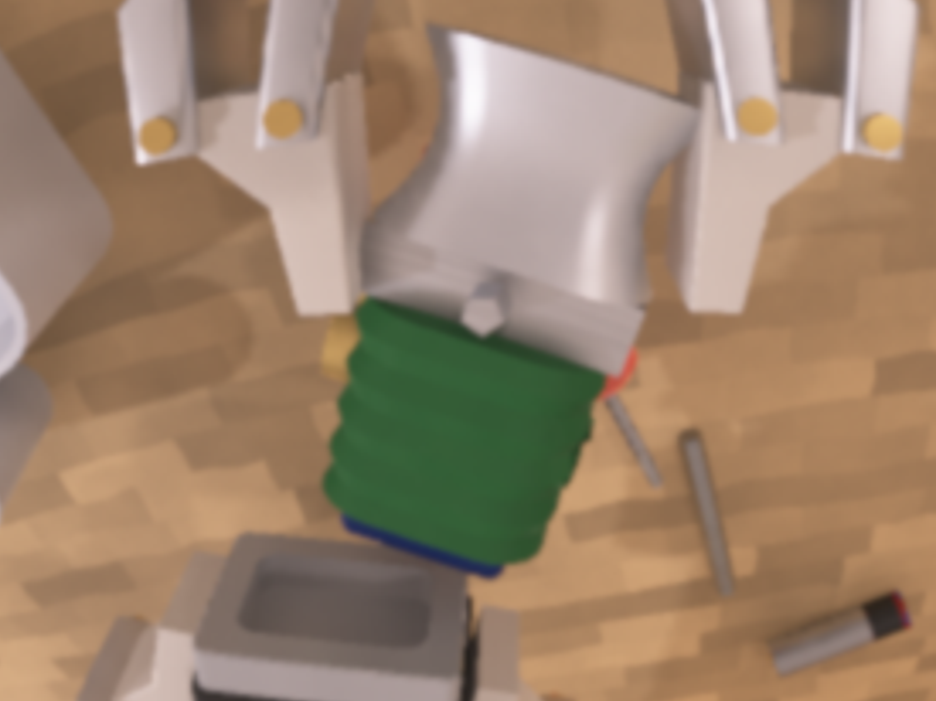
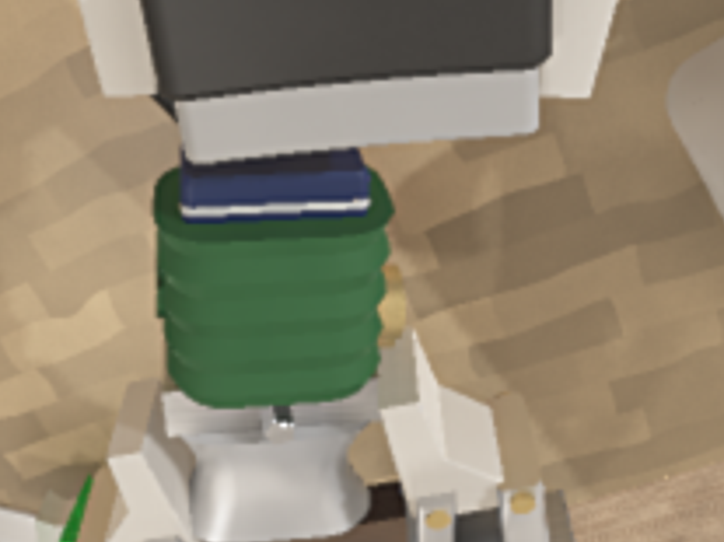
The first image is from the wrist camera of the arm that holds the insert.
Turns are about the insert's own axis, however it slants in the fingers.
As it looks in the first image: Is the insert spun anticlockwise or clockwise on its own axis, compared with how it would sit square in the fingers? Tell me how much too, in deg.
Clockwise, 10 degrees

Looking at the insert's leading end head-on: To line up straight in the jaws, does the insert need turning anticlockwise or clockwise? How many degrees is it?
Clockwise, 10 degrees

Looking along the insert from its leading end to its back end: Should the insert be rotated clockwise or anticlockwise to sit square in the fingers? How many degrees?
Clockwise, 10 degrees

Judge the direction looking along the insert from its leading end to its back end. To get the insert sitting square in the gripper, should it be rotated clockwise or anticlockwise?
Clockwise
